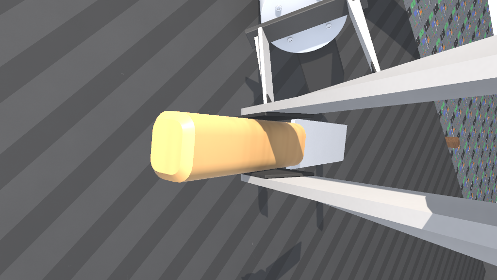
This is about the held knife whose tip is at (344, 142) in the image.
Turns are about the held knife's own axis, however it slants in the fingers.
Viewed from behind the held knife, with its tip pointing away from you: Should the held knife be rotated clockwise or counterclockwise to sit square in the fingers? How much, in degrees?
counterclockwise, 6°
